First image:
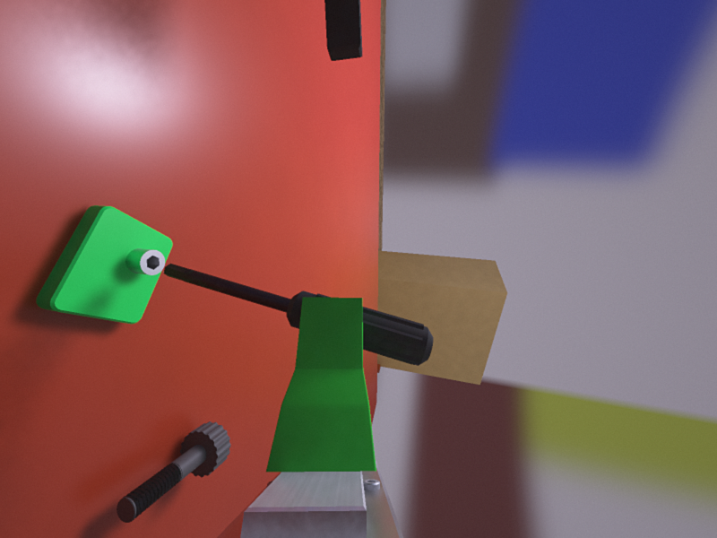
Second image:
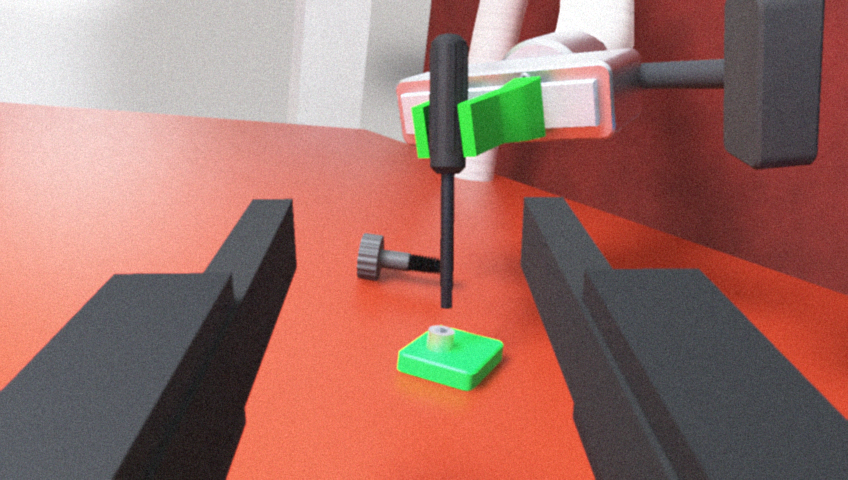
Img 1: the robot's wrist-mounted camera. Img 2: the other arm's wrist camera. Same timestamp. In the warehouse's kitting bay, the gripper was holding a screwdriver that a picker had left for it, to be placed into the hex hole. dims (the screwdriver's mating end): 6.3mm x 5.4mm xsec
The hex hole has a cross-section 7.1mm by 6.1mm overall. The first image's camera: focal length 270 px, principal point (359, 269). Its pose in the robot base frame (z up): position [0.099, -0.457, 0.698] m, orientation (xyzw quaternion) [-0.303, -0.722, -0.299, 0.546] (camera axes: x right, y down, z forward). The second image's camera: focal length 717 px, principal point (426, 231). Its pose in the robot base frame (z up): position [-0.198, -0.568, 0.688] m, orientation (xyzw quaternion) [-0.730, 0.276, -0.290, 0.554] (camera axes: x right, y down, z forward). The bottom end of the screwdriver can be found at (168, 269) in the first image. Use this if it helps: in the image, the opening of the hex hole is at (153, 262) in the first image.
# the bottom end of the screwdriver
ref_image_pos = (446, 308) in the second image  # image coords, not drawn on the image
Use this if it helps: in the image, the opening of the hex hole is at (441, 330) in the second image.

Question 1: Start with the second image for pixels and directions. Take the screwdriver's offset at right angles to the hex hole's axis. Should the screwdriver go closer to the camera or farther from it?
Closer
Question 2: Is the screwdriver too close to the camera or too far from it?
Too far
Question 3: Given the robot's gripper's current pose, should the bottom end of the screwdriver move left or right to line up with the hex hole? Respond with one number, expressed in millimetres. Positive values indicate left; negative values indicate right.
1
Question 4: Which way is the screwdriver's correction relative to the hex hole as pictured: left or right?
Left
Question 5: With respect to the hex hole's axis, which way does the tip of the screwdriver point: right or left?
right
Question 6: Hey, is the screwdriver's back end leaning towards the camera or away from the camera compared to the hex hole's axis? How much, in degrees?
away, 9.7°
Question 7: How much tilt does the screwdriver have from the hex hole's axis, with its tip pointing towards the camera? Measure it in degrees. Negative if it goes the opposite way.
9.7
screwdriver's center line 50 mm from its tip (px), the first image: (268, 299)
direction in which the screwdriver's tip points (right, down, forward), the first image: [-0.96, -0.27, 0.10]
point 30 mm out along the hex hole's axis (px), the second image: (449, 267)
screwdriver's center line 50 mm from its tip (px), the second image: (447, 198)
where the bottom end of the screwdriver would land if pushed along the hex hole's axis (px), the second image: (443, 328)
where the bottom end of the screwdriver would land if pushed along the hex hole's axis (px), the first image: (151, 267)
